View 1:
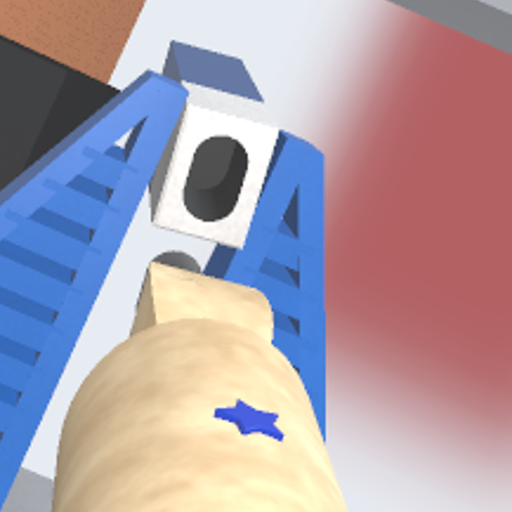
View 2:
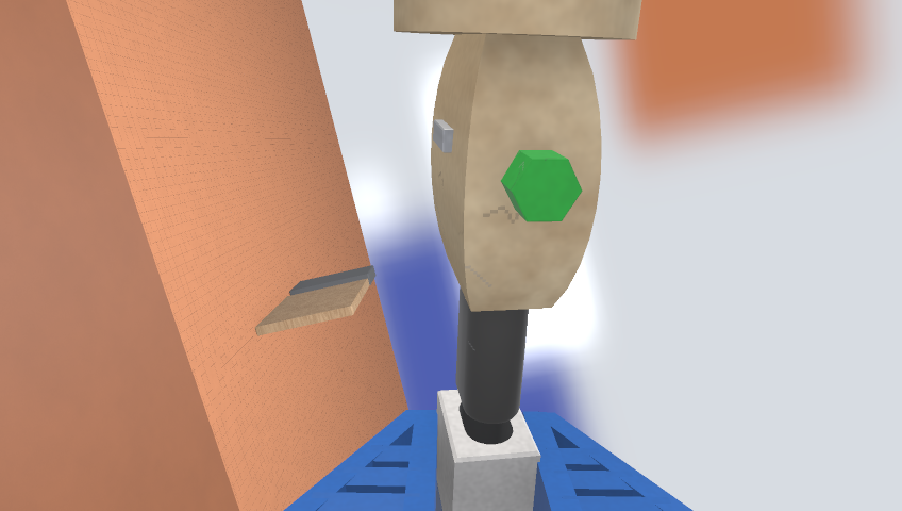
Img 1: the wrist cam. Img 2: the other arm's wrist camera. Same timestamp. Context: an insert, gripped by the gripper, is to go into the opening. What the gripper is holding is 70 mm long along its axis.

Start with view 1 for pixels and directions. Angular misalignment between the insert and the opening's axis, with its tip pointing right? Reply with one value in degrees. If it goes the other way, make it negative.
0

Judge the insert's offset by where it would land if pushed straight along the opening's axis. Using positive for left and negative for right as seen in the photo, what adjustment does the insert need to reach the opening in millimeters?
-7.4 mm

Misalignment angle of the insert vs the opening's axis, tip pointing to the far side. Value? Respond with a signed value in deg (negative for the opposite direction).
0

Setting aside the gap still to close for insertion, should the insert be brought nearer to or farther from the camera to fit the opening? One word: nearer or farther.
nearer
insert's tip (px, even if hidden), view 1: (168, 293)
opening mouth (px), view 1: (215, 179)
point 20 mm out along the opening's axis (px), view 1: (230, 232)
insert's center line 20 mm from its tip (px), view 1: (176, 369)
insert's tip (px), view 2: (486, 396)
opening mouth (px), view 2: (485, 418)
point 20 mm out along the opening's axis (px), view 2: (494, 283)
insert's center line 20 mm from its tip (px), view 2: (498, 221)
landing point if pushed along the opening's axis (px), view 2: (480, 478)
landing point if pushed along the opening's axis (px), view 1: (164, 258)

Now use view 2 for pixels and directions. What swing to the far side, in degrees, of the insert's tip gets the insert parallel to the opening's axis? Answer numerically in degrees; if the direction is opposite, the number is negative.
0
